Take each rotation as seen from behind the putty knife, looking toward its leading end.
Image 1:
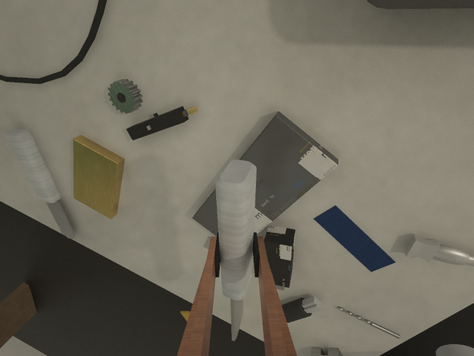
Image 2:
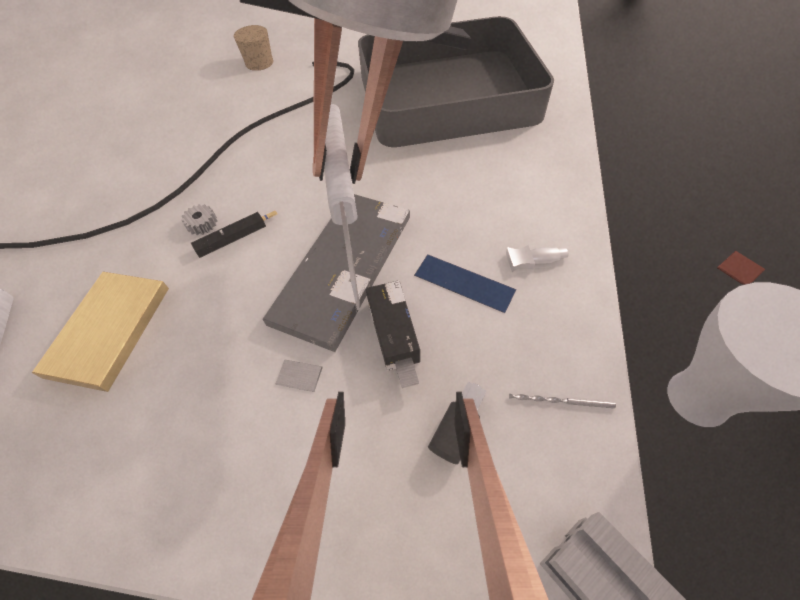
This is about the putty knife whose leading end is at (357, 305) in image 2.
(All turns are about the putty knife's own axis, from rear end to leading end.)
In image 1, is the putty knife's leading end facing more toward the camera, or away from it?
Away
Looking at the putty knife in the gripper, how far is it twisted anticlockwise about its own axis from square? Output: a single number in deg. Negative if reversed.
-18.2
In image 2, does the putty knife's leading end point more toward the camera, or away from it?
Toward
